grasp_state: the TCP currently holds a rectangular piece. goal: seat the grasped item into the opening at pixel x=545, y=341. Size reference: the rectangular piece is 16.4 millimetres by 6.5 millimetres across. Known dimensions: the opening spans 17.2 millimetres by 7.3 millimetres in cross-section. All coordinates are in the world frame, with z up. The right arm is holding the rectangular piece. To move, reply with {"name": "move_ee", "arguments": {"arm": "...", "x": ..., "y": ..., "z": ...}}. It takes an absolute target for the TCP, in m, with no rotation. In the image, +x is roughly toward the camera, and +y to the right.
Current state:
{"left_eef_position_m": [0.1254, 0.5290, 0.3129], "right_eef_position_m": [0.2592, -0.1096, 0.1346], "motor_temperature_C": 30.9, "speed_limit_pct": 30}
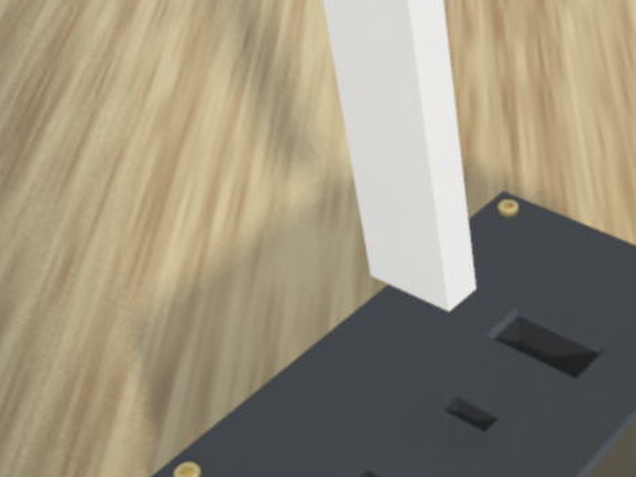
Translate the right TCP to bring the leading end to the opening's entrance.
{"name": "move_ee", "arguments": {"arm": "right", "x": 0.2488, "y": -0.0913, "z": 0.1142}}
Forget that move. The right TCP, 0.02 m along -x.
{"name": "move_ee", "arguments": {"arm": "right", "x": 0.2392, "y": -0.1096, "z": 0.1346}}
